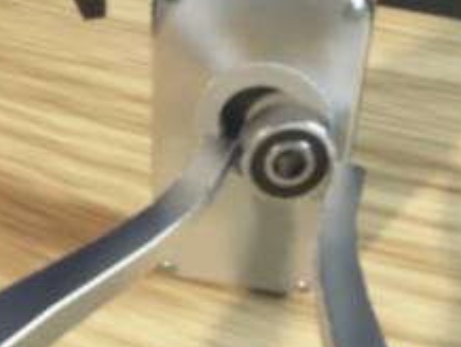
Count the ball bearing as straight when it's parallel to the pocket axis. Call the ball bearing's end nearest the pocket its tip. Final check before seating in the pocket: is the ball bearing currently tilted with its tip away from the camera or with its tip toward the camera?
It is tilted with its tip 7° away from the camera.
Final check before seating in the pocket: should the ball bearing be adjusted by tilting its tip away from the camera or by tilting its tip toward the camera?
It should be adjusted by tilting its tip 7° toward the camera.
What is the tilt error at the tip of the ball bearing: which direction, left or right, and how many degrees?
Left, 13°
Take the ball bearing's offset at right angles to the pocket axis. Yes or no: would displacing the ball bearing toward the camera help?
Yes
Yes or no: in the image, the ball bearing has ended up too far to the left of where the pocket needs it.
No
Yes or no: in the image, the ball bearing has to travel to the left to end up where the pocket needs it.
Yes
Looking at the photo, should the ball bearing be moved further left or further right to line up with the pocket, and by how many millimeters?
Further left, 5.4 mm
